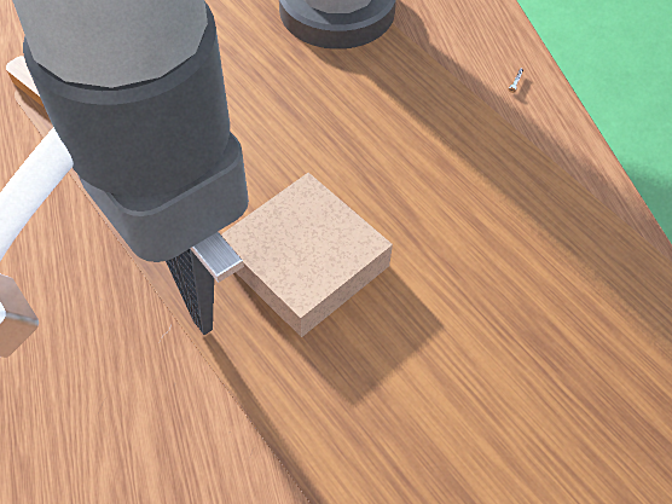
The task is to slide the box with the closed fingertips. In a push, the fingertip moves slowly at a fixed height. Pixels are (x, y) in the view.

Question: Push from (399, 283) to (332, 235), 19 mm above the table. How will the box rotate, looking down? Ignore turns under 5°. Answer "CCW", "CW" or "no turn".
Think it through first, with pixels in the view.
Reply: In the view, it goes mostly left.
The center of mass is at (305, 251). Projected to the push's height, it's at (304, 245).
The push's line passes above the center of mass.
Pushing left, above the center of mass, turns it counterclockwise.
Answer: CCW
